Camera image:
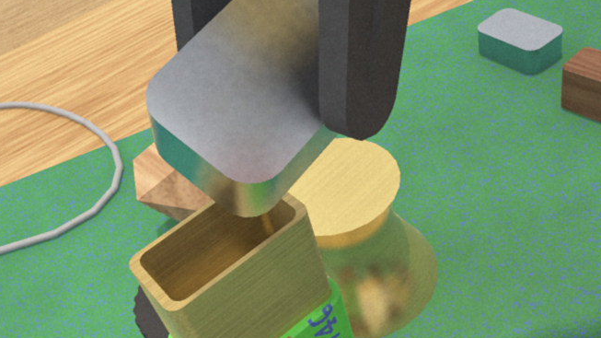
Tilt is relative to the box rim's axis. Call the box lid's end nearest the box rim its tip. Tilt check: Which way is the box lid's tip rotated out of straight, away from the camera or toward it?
The tip is rotated 29° away from the camera.

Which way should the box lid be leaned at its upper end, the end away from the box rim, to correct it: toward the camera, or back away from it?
Back away from it

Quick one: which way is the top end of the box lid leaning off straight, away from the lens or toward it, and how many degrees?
Toward the lens, 29°

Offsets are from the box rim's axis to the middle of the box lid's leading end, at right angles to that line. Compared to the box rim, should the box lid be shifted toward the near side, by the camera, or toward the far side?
Toward the near side, 5.1 mm.

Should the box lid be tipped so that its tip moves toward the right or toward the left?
Its tip should move toward the right.

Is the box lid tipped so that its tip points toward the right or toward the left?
Its tip points toward the left.

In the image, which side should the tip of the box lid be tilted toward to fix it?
Right

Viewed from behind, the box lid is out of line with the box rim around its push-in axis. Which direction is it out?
Counterclockwise

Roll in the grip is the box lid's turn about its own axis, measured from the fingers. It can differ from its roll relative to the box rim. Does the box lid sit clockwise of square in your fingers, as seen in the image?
Yes

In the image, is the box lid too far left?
No

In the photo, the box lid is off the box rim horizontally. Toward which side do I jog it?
The left side

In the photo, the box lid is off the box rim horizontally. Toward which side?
The right side
